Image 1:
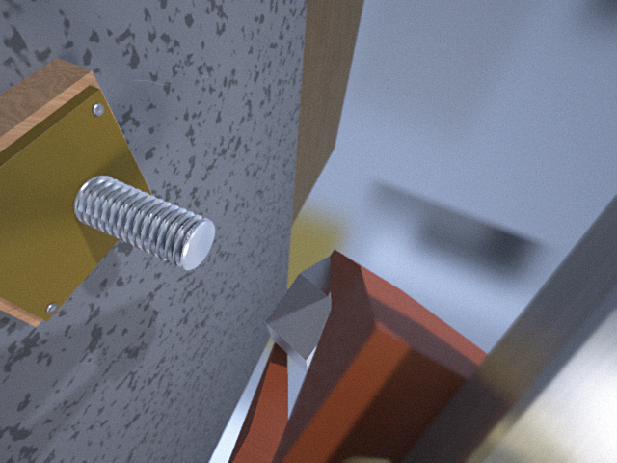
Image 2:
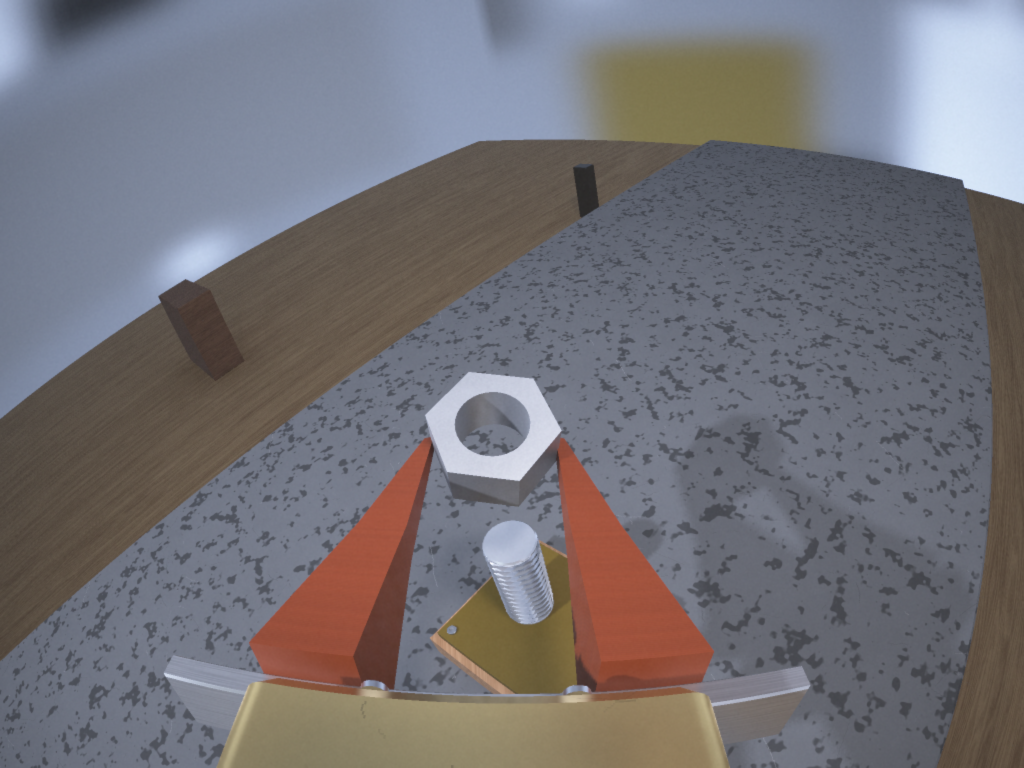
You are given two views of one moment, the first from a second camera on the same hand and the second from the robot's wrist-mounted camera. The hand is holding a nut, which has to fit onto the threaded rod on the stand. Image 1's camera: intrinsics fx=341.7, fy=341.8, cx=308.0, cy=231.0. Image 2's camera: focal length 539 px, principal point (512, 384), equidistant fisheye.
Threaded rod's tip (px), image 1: (200, 245)
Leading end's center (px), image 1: (302, 297)
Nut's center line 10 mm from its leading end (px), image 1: (320, 312)
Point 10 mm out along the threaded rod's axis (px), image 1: (221, 254)
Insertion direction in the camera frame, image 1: [-0.91, -0.38, 0.14]
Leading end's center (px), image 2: (494, 453)
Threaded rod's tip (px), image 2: (509, 541)
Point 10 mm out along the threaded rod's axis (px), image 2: (504, 526)
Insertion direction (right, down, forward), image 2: [0.18, 0.79, 0.59]
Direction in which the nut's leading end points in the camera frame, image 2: [0.00, 0.59, 0.81]
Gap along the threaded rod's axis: 48.0 mm
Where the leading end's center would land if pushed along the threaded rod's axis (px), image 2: (518, 534)
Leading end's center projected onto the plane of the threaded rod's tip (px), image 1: (201, 252)
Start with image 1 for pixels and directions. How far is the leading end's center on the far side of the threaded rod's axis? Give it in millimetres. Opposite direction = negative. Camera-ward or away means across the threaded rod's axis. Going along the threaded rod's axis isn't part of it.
+4.0
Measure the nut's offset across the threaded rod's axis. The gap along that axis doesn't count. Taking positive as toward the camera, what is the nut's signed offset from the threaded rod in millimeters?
-4.0 mm
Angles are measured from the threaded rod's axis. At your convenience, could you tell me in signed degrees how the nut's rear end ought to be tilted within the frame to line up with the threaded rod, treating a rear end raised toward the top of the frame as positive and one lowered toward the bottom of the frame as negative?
+15°
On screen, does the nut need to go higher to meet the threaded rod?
Yes
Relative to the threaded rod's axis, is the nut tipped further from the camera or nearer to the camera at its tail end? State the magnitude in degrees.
Nearer, 13 deg
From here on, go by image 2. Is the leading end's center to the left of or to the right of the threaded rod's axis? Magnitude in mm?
Right, 4.2 mm
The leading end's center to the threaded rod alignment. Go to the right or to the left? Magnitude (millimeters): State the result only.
Left, 4.2 mm
